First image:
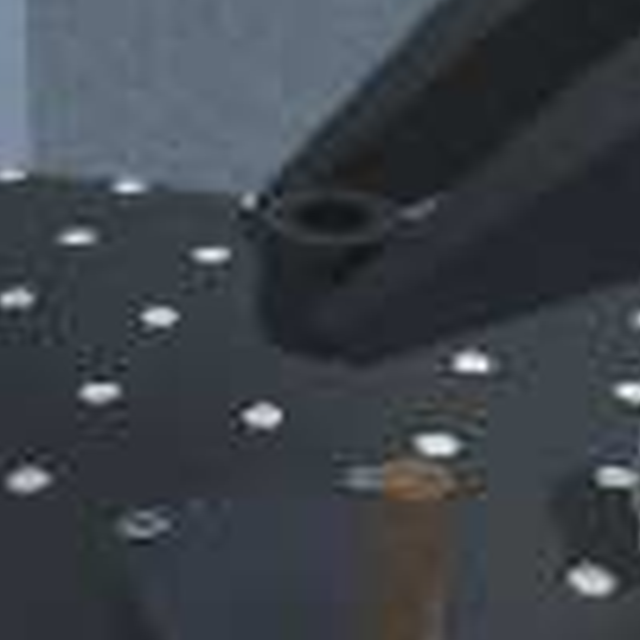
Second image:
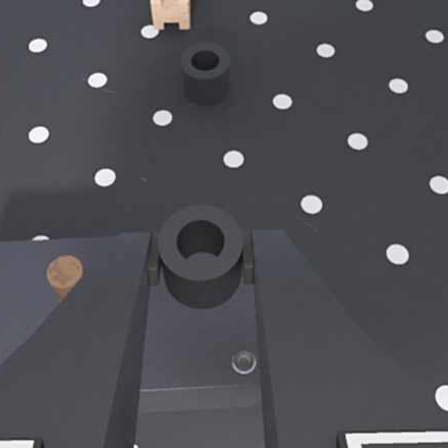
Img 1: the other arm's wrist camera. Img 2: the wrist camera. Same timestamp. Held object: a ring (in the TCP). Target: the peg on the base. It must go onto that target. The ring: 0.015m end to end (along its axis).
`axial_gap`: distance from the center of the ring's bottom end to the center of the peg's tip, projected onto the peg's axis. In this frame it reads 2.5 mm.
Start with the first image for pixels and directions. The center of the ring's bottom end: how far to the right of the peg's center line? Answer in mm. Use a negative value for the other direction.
-11.0
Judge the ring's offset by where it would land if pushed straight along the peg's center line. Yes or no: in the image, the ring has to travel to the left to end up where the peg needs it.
No
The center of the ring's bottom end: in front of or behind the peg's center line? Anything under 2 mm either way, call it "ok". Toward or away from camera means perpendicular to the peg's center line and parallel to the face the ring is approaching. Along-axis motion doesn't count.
behind
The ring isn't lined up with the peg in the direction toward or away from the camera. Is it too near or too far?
Too far
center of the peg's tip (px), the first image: [414, 477]
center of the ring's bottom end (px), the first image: [328, 328]
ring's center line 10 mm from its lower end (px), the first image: [330, 256]
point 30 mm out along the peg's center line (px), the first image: [432, 228]
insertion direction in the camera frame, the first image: [-0.05, 0.76, 0.65]
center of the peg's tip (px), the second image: [64, 271]
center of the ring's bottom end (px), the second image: [202, 272]
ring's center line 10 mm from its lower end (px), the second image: [201, 252]
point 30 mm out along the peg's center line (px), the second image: [34, 206]
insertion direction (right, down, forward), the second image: [0.01, 0.58, 0.81]
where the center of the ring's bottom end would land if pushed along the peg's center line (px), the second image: [203, 277]
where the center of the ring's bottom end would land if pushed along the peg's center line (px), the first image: [327, 345]
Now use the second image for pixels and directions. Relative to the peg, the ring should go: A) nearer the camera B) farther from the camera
B
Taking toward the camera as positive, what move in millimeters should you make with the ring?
-11.4 mm
